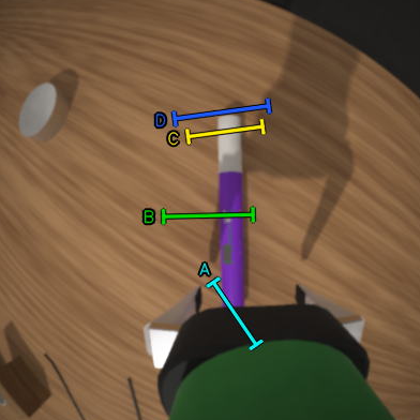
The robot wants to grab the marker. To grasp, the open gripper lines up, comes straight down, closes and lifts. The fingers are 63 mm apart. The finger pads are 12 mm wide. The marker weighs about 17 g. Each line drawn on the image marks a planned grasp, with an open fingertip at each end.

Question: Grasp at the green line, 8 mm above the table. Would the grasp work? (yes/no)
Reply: yes
